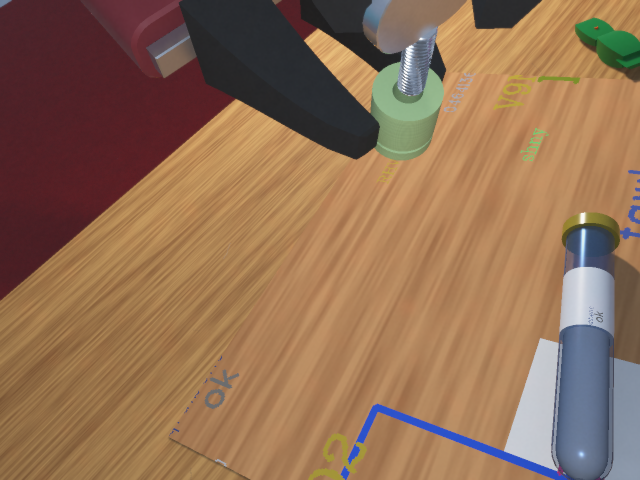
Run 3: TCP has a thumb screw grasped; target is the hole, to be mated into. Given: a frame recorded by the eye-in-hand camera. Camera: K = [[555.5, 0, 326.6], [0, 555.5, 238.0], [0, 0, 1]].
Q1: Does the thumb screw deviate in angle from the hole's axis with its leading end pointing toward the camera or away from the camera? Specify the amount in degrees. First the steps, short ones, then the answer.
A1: If it were straight, the thumb screw would be seen about 37° from end-on
It's seen about 37° from end-on
Its rear end leans 37 - 37 = 0°
Answer: 0°
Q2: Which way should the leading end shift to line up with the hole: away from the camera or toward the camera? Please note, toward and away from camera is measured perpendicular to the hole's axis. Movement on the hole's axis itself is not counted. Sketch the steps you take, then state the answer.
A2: Leading end at (411, 85), hole at (407, 90)
Gap along the axis ≈ 6.2 mm
Pushed straight in, it lands at (408, 98)
Its miss has a component of 7.4 px toward the camera
Scale that way ≈ 2.87 px/mm
Offset = 7.4 / 2.87 = 2.6 mm
Answer: away
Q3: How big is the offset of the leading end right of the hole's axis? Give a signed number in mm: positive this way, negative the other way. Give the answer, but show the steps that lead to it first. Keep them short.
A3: Leading end at (411, 85), hole at (407, 90)
Gap along the axis ≈ 6.2 mm
Pushed straight in, it lands at (408, 98)
Its miss has a component of 2.1 px right
Scale that way ≈ 3.44 px/mm
Offset = 2.1 / 3.44 = 0.6 mm
Answer: 0.6
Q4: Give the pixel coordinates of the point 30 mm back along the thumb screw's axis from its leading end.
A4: (426, 4)
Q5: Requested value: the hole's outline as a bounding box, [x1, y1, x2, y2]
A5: [392, 77, 423, 103]
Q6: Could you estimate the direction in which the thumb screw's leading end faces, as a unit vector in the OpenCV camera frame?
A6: [0.03, 0.36, 0.93]
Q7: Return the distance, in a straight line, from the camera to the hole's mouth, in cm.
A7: 17.0 cm
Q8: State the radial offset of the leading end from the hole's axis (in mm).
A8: 2.7 mm
